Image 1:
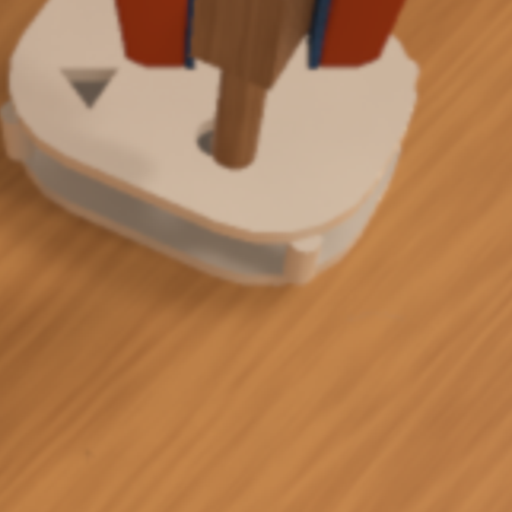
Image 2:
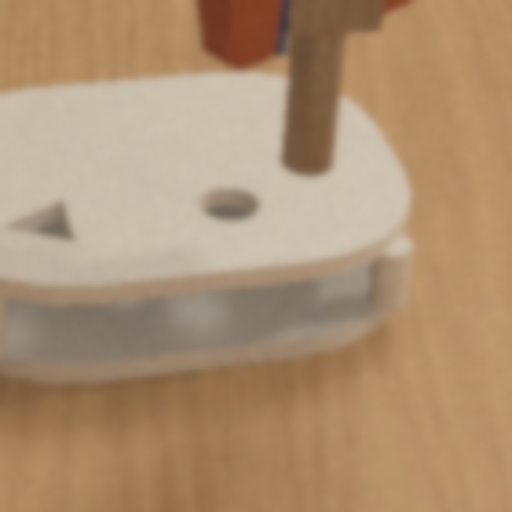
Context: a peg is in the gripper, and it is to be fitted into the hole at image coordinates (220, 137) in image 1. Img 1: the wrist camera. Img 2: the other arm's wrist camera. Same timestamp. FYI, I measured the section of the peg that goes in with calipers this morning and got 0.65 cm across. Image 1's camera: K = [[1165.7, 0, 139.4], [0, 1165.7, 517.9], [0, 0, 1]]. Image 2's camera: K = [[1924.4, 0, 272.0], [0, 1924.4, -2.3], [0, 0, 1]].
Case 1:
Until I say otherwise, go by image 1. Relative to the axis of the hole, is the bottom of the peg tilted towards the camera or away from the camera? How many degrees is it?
0°
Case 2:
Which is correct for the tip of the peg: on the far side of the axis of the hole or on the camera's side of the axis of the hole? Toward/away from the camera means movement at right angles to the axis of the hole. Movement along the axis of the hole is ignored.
Camera's side
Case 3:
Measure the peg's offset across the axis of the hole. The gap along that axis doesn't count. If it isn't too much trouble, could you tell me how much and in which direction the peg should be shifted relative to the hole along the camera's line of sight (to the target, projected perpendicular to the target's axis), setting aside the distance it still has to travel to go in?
12.1 mm away from the camera
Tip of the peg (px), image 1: [233, 151]
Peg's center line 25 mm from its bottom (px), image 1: [253, 15]
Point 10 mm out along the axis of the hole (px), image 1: [224, 91]
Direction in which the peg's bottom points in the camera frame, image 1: [-0.02, 0.38, 0.93]
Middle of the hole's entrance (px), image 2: [229, 204]
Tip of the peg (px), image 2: [306, 163]
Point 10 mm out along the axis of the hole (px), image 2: [232, 136]
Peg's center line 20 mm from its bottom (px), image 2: [320, 13]
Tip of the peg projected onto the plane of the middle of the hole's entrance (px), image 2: [301, 243]
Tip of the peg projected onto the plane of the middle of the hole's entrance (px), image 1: [228, 202]
